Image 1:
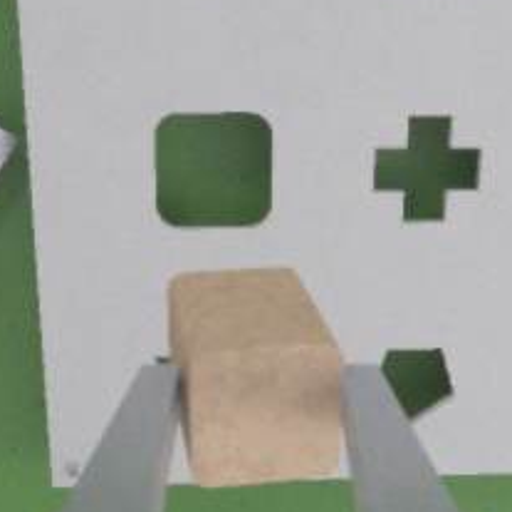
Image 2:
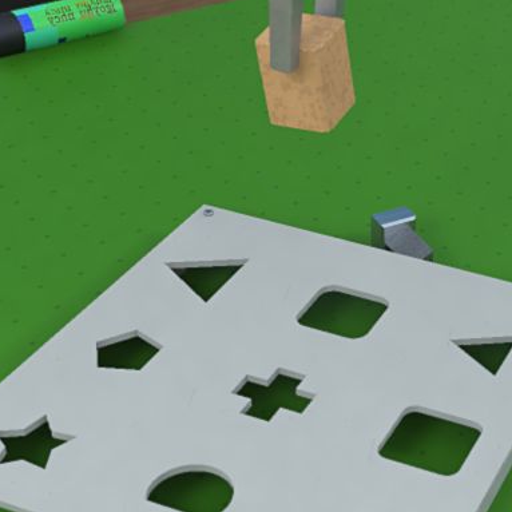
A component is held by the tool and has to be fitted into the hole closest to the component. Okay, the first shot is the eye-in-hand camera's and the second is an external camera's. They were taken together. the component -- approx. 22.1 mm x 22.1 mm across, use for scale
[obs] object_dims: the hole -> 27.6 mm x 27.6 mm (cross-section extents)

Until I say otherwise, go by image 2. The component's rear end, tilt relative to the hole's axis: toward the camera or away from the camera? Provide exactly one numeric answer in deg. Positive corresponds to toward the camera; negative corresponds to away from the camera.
+3.5
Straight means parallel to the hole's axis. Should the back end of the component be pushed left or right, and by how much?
Right, 6.4°
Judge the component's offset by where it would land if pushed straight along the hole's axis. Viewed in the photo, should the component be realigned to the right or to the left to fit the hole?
Right
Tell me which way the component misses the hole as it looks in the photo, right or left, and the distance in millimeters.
Left, 8.2 millimeters
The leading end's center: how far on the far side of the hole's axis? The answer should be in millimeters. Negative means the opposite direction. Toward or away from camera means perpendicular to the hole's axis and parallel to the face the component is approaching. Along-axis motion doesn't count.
+4.0
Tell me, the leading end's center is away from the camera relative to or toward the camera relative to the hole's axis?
Away
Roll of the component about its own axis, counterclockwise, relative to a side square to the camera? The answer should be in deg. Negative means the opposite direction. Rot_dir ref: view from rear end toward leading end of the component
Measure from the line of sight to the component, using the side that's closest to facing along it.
-31.4
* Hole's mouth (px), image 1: (214, 172)
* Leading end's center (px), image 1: (234, 330)
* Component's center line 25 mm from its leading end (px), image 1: (261, 403)
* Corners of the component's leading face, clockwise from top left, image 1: (166, 273), (300, 265), (296, 383), (170, 393)
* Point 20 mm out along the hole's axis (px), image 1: (217, 192)
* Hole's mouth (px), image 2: (343, 311)
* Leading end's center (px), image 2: (313, 111)
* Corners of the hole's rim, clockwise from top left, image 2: (326, 282), (394, 300), (361, 341), (290, 322)
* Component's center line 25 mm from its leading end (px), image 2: (301, 42)
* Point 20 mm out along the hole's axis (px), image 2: (342, 264)
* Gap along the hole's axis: 77.9 mm
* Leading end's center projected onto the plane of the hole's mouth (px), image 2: (320, 305)
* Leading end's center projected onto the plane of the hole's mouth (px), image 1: (215, 209)
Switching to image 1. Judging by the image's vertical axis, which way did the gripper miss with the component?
Down
